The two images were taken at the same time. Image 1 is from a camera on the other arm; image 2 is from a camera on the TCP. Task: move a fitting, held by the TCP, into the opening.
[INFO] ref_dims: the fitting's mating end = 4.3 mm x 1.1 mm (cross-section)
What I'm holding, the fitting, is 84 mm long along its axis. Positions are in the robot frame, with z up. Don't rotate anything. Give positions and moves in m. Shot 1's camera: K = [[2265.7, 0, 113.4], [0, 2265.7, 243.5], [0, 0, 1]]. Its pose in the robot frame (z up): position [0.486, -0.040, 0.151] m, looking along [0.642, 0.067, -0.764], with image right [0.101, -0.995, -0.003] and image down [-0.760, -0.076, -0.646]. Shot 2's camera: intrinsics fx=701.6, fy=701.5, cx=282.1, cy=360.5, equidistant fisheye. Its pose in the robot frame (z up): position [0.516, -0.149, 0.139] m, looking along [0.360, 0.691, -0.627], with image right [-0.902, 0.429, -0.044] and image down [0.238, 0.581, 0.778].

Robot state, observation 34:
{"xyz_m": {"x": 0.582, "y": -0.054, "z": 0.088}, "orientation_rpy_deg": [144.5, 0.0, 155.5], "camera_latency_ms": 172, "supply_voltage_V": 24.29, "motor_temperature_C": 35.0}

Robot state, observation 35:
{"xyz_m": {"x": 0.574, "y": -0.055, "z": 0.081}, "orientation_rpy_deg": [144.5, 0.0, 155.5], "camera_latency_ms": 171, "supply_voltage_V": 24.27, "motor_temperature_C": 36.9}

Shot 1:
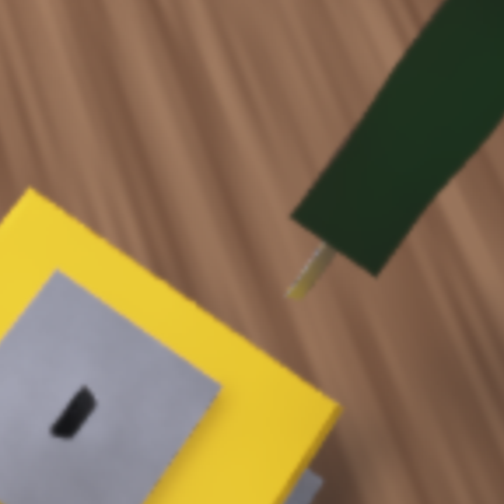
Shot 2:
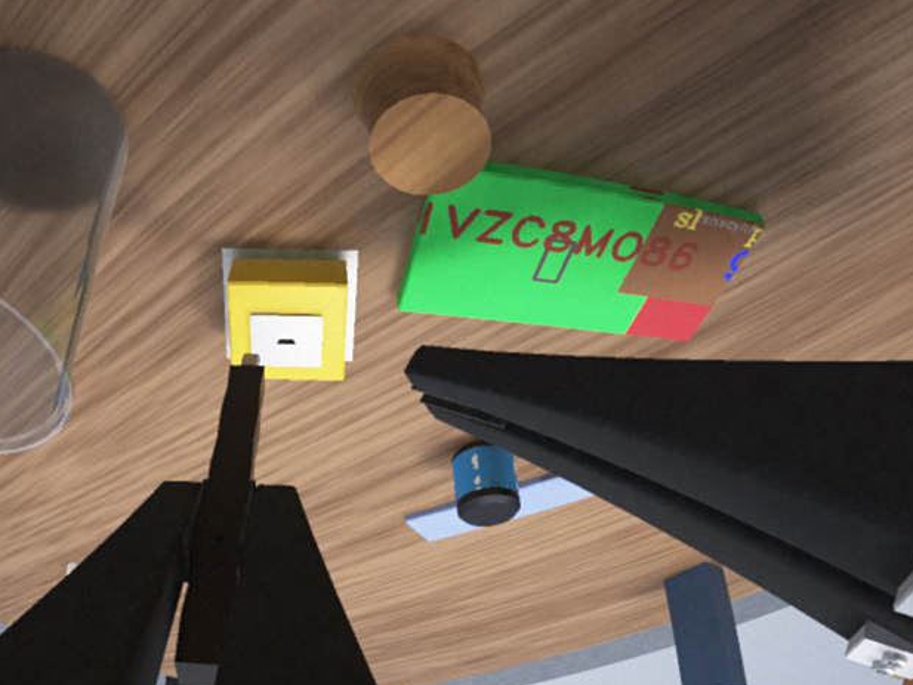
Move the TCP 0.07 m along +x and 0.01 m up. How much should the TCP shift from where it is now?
{"x": 0.070, "y": 0.000, "z": 0.010}
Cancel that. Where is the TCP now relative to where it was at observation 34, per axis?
{"x": -0.008, "y": -0.001, "z": -0.007}
